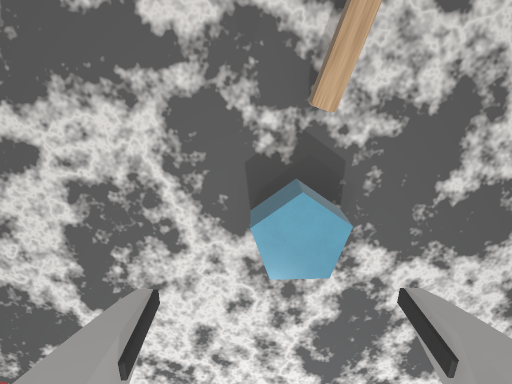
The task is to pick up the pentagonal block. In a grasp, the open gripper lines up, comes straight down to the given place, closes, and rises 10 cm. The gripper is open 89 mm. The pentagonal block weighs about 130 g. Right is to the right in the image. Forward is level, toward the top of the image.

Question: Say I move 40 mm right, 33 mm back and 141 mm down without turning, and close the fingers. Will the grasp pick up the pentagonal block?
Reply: No.

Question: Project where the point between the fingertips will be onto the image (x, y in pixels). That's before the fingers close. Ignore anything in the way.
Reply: [310, 220]

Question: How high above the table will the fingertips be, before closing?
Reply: 7 mm

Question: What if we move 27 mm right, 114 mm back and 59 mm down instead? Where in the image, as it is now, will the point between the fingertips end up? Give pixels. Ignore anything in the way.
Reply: [306, 378]
